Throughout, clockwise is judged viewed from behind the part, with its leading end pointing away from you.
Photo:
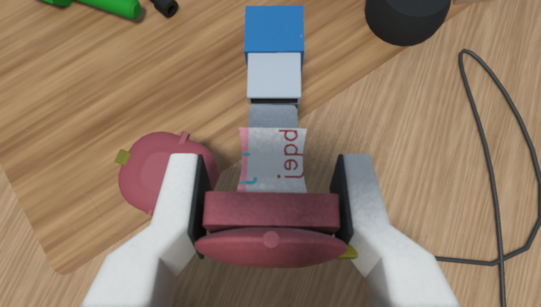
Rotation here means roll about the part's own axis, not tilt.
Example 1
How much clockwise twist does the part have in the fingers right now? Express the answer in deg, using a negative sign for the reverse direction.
0
